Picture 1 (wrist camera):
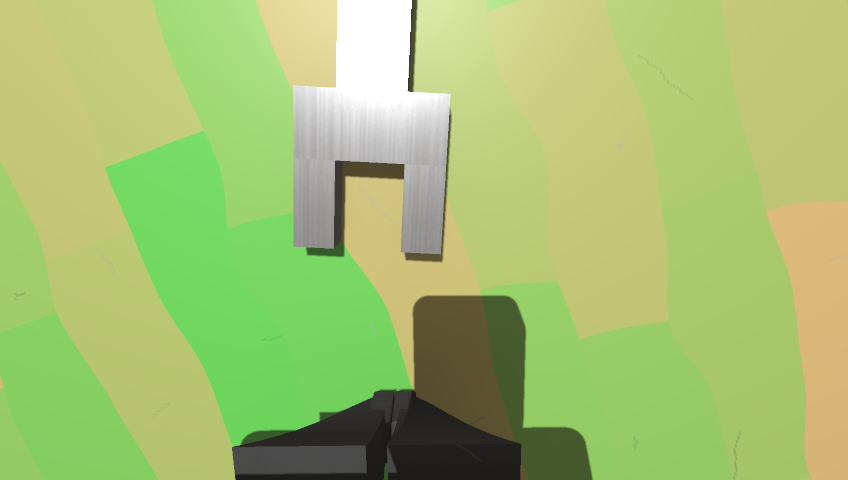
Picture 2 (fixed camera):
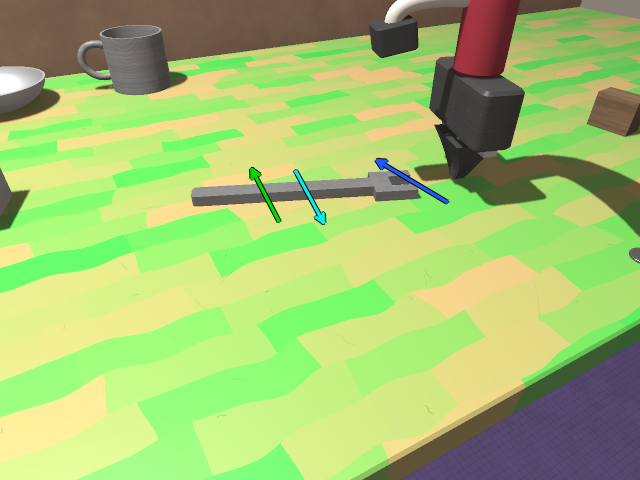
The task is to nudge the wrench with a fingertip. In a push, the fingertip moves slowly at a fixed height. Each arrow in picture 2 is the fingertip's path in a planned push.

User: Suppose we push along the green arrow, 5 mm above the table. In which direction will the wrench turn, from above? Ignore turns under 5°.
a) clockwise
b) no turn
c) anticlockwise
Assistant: a

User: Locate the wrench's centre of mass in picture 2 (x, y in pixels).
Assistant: [315, 189]
